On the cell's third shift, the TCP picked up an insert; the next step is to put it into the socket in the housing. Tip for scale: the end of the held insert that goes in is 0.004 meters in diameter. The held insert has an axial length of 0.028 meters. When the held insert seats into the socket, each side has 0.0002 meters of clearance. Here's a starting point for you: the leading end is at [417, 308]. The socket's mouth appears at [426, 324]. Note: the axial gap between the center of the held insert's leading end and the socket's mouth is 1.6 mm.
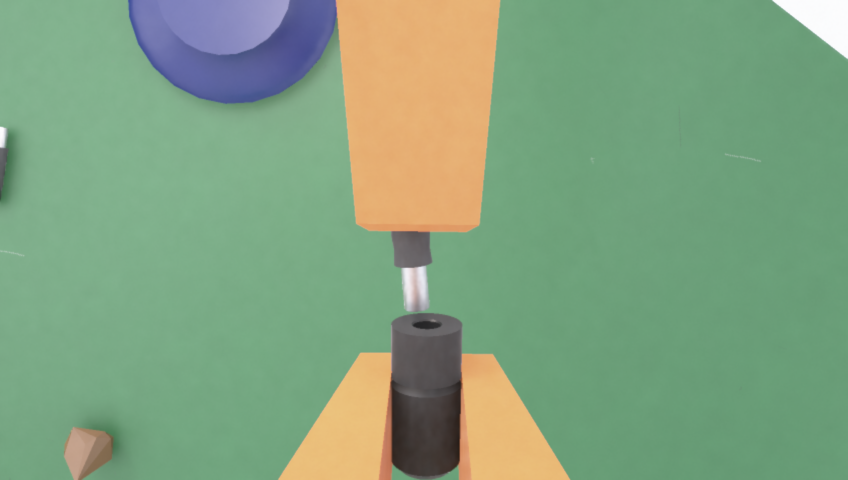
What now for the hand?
Tilt the insert's tail end 5 degrees to the right, pivoting on its leading end. Shift the insert 2 mm to the right and 3 mm nearer to the camera. Then guide it straight in.
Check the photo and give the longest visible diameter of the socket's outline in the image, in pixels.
28
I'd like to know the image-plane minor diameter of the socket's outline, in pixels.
9
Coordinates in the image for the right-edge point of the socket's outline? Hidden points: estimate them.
[440, 324]
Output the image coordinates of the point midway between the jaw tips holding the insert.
[419, 221]
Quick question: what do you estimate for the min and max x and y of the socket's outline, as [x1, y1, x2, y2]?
[412, 319, 440, 328]
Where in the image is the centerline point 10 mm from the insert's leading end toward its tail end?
[411, 246]
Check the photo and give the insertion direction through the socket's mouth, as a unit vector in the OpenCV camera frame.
[-0.01, 0.97, 0.22]
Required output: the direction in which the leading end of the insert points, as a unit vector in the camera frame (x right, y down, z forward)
[0.08, 0.97, 0.22]
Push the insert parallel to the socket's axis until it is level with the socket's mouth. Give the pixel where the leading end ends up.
[417, 317]
